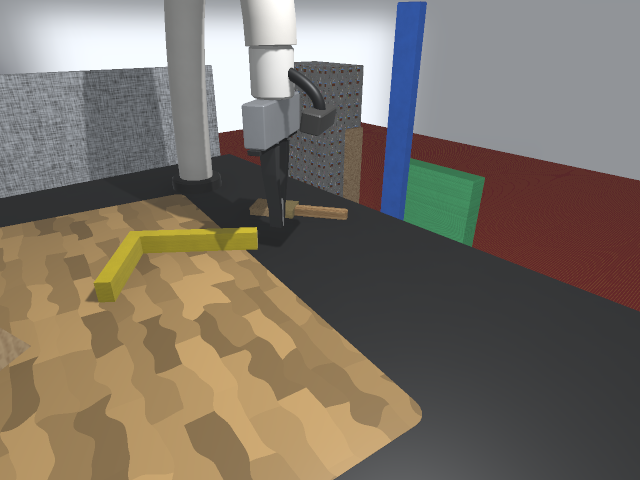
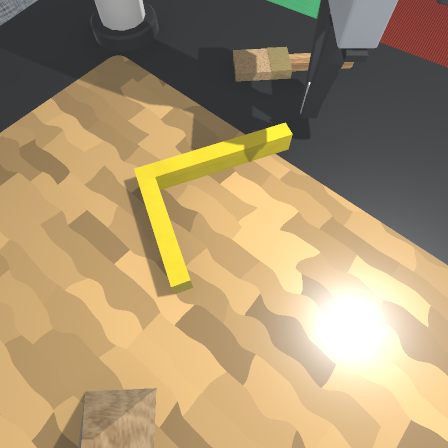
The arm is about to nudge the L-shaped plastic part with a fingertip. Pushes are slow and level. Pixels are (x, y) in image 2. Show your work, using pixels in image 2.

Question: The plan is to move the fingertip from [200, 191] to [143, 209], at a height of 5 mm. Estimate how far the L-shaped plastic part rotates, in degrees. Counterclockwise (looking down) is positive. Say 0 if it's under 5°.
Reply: Center of mass: [196, 186]
Looking along the push, its line passes 2 mm left of the center of mass.
That leaves almost no lever to turn it.
Answer: 0
